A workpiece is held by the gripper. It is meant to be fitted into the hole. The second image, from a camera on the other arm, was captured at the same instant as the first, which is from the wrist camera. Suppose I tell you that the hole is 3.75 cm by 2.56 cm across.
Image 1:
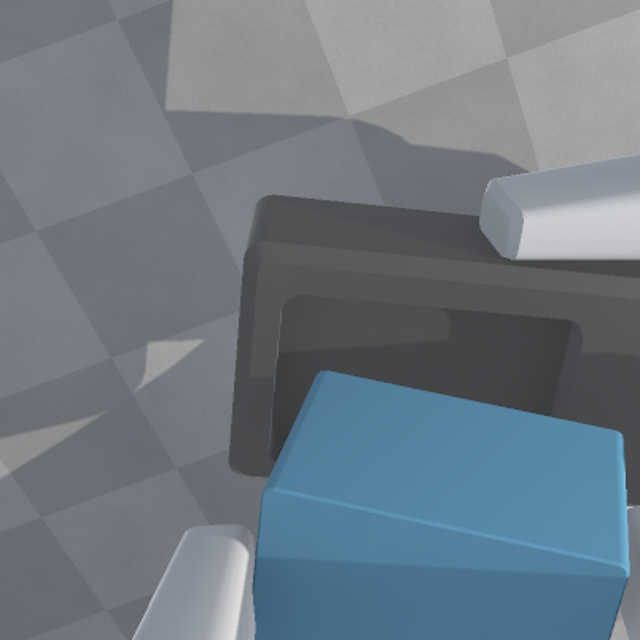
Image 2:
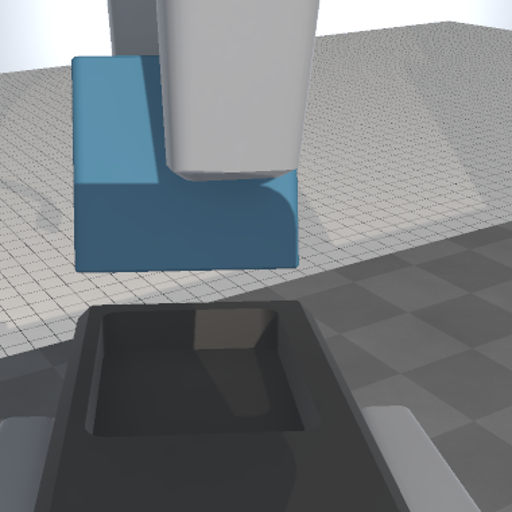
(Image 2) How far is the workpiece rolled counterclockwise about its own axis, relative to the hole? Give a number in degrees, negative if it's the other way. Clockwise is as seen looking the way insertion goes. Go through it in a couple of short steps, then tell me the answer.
Across its leading end, its midline runs from [87, 258] to [278, 254]
Matched to the hole, that would run from [87, 258] to [277, 254]
So it's rolled about 0°
Final answer: 0
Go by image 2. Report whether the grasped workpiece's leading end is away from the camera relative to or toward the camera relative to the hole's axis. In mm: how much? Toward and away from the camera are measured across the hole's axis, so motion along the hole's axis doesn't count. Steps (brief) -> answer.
Image 2: leading end at [183, 256], hole at [196, 361]
Image 1: leading end at [453, 481], hole at [423, 395]
Let g be the gap along the axis, d the offset away from image 2's camera, and s the offset to the right in image 2
s ≈ -1.5 mm
In image 2 it looks 12.4 mm out along the axis: 0.92 g + 0.4 d = 12.4
In image 1 it looks 2.5 mm across the axis (right is positive): -0.97 d + 0.26 s = 2.5
Solving: g = 14.8 mm, d = -3.0 mm
Final answer: toward, 3.0 mm
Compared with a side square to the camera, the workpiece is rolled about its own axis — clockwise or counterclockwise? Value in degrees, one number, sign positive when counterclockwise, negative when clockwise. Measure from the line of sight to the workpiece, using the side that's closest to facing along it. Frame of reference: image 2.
1
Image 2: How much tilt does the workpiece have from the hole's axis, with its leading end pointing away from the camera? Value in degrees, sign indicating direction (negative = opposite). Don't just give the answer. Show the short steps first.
If it were straight, the workpiece would be seen about 73° from end-on
It's seen about 85° from end-on
Its tail end leans 85 - 73 = 12° away from the camera, so its leading end points toward the camera
Final answer: -12
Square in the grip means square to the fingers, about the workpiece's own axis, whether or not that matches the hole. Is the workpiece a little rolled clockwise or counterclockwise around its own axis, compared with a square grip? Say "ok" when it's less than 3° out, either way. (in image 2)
clockwise
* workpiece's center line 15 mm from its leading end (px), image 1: [436, 570]
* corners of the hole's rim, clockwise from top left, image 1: [282, 292], [587, 321], [548, 486], [266, 464]
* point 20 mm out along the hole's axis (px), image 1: [433, 497]
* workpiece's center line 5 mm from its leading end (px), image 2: [182, 214]
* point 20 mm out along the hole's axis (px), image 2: [195, 208]
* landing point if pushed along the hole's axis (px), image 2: [184, 371]
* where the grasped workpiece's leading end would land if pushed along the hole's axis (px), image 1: [444, 407]
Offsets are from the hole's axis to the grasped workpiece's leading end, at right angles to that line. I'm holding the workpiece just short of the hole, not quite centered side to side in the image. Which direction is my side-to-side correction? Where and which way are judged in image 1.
Leftward.
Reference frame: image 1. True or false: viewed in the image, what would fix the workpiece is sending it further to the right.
False
